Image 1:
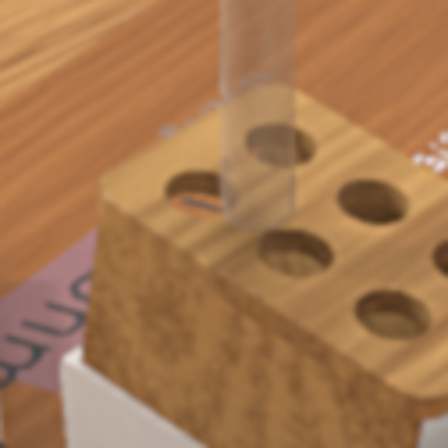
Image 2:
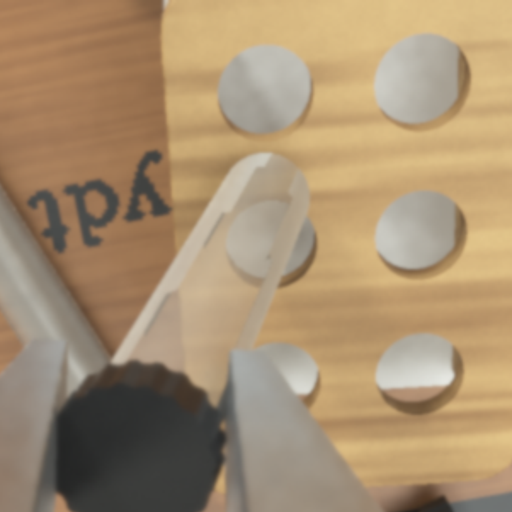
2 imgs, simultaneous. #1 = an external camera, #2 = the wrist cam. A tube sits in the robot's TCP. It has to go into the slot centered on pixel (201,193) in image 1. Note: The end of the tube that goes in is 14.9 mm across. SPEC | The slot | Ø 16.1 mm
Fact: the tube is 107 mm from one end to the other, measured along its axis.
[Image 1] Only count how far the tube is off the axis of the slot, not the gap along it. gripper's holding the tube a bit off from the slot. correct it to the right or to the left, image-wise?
to the left
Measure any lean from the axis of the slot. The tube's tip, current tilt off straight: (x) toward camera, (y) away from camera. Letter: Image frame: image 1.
y
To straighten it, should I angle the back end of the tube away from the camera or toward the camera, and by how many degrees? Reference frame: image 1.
Away from the camera, 8 degrees
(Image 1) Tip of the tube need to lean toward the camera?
Yes
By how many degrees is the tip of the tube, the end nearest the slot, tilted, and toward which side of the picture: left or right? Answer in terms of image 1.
7° to the right
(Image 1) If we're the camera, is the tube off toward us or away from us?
toward us
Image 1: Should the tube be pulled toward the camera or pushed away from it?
pushed
